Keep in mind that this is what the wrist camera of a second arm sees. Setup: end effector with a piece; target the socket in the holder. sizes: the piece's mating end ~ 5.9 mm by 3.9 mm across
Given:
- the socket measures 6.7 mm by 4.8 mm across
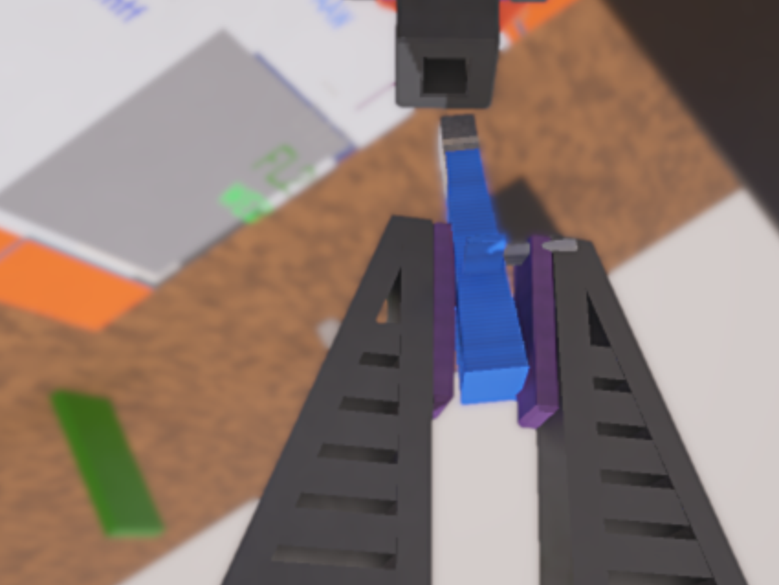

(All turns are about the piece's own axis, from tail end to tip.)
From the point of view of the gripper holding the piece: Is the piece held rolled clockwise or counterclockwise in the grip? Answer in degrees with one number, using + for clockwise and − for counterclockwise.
-13
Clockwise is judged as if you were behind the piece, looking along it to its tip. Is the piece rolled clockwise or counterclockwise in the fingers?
counterclockwise
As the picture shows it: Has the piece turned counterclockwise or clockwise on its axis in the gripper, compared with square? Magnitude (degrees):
13° counterclockwise
